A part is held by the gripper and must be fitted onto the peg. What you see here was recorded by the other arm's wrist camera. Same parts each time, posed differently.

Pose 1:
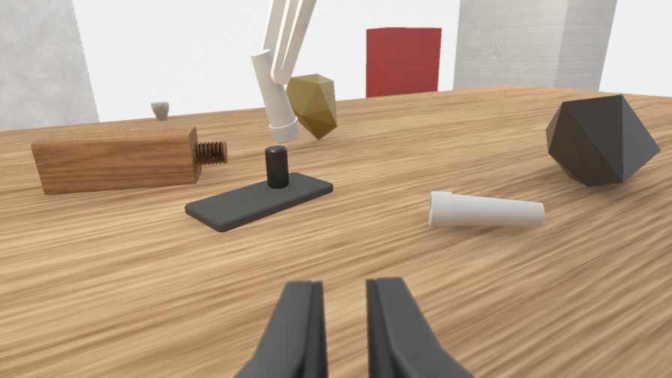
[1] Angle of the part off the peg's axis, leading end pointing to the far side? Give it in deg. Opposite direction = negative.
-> +10
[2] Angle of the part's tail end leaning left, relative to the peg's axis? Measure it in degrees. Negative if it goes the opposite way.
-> +14
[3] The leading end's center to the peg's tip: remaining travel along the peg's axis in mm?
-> 5 mm

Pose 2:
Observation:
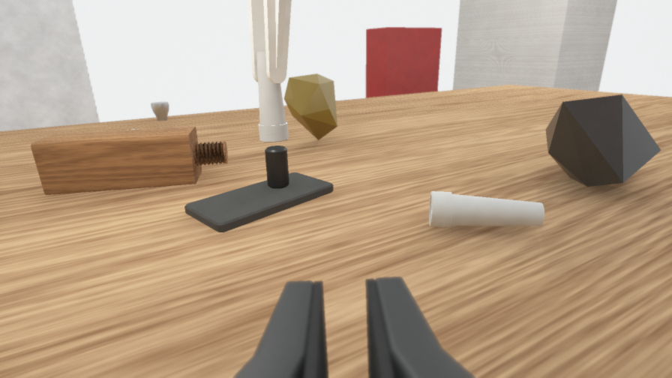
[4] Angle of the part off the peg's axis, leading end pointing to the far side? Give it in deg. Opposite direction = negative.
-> -2
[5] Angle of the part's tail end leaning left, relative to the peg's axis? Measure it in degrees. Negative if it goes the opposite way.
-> +1
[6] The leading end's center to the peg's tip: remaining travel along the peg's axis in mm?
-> 3 mm

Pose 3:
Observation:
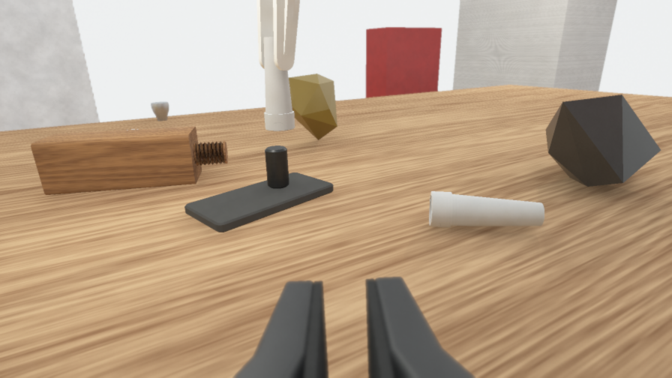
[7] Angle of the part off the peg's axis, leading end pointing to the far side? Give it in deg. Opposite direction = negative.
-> -1
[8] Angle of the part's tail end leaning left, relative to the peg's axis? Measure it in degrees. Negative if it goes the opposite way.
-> 0
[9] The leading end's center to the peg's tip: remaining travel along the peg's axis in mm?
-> 10 mm

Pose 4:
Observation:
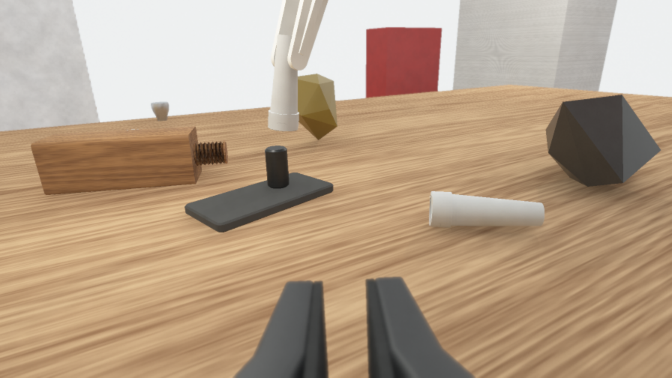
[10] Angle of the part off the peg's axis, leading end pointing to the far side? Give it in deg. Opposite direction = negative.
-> +2
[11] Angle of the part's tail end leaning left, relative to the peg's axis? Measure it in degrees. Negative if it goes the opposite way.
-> -7
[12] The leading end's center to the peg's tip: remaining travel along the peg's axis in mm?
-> 11 mm

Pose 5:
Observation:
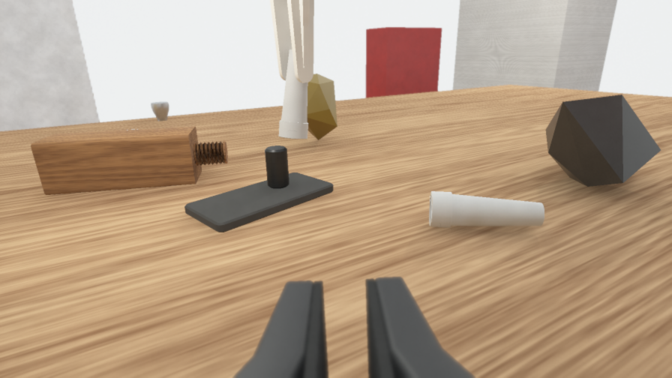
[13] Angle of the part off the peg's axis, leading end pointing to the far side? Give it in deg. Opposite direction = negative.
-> -7
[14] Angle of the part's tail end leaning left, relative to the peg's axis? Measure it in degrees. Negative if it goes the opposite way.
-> -7
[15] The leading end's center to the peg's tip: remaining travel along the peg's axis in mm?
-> 4 mm

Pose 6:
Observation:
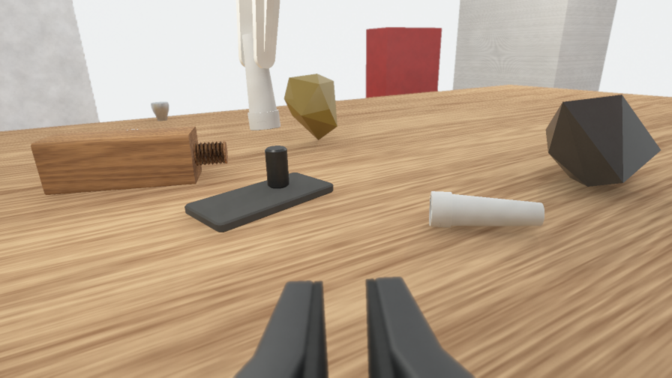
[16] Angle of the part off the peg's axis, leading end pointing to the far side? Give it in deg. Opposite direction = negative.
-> -5
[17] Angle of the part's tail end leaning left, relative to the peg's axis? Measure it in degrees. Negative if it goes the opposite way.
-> +3
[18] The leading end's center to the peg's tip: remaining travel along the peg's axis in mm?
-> 12 mm

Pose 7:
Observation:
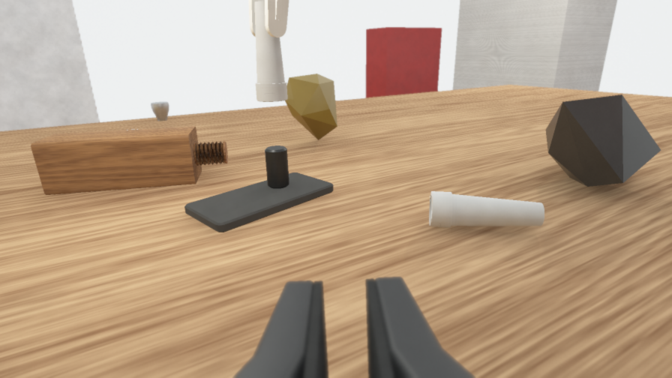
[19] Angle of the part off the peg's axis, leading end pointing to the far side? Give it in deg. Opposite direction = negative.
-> 0
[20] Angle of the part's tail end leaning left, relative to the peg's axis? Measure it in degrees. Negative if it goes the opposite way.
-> 0
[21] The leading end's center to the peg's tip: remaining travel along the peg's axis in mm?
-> 27 mm

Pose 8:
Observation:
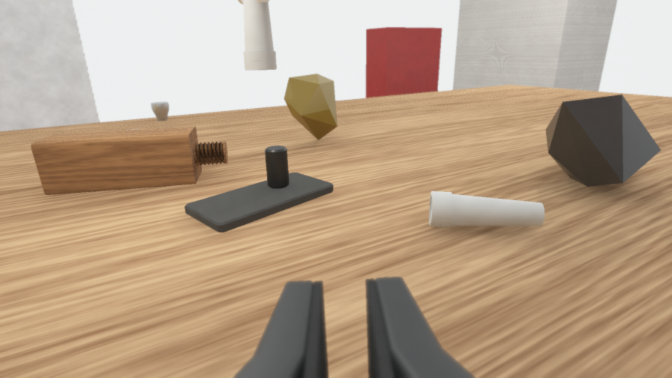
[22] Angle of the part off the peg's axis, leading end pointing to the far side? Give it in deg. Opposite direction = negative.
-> -1
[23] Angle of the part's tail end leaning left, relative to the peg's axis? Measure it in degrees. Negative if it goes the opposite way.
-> 0
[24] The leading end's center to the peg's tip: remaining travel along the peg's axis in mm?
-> 43 mm
